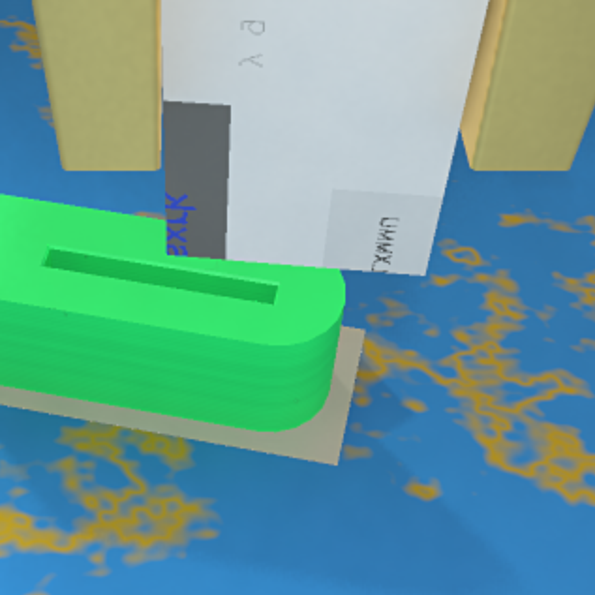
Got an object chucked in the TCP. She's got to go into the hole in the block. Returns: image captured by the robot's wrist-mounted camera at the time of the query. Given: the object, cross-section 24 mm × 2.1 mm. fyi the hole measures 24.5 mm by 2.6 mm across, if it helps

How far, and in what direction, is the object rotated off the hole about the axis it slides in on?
5 degrees counterclockwise
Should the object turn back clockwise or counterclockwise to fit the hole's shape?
clockwise
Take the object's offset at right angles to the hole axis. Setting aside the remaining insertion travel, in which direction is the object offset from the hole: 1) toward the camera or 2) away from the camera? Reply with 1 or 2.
1
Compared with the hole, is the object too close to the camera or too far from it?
Too close
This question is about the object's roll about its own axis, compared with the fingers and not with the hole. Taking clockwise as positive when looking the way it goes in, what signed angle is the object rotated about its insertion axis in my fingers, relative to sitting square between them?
7°
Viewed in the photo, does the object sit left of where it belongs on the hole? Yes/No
No
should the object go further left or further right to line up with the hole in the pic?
further left
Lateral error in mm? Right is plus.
13.2 mm
